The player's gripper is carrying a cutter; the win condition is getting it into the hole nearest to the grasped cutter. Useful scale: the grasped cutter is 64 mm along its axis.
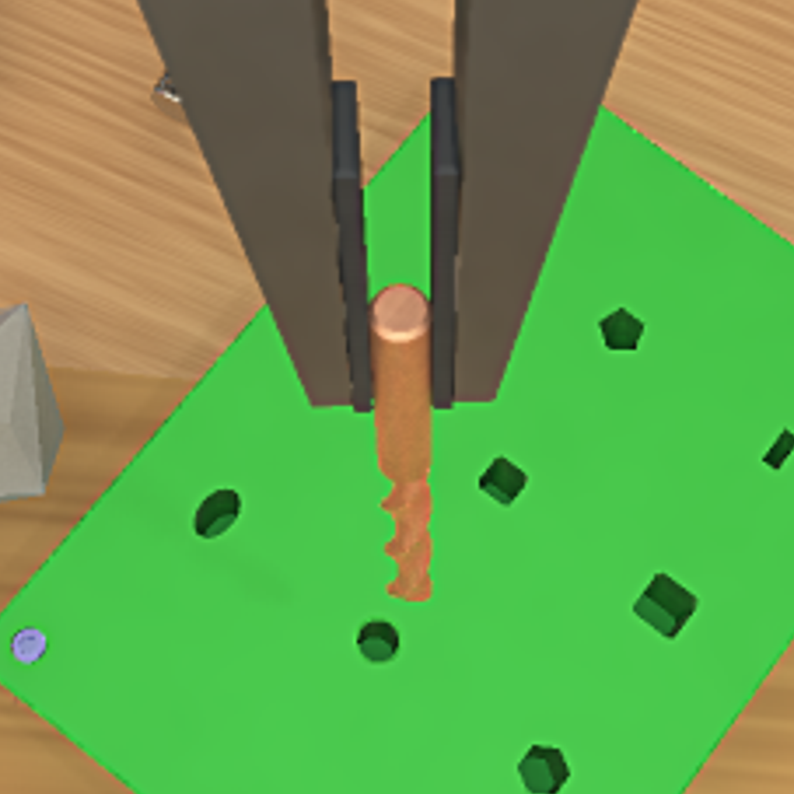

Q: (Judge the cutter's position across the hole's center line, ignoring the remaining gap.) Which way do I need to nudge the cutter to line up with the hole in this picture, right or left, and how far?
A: Left, 2.0 mm

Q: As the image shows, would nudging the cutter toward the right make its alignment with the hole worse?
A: Yes

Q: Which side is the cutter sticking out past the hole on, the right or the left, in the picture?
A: right

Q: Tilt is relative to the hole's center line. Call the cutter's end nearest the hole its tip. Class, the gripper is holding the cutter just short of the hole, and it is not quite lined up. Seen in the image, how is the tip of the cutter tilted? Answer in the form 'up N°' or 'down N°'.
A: down 9°

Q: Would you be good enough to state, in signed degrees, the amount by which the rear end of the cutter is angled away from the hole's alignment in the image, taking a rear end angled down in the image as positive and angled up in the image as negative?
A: -9°

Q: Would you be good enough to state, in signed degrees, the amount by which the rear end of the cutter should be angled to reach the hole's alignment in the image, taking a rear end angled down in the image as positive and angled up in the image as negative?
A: +9°

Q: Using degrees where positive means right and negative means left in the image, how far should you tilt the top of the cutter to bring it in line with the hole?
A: 3°
